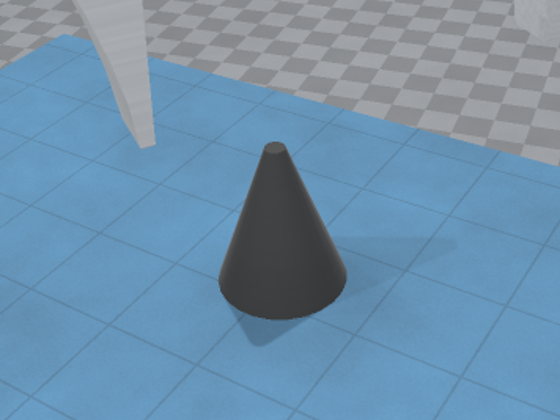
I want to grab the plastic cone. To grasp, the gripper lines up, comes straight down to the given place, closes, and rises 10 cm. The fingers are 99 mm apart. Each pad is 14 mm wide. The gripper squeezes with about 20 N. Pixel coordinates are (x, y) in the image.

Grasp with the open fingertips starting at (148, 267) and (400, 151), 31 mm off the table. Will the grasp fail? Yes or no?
No
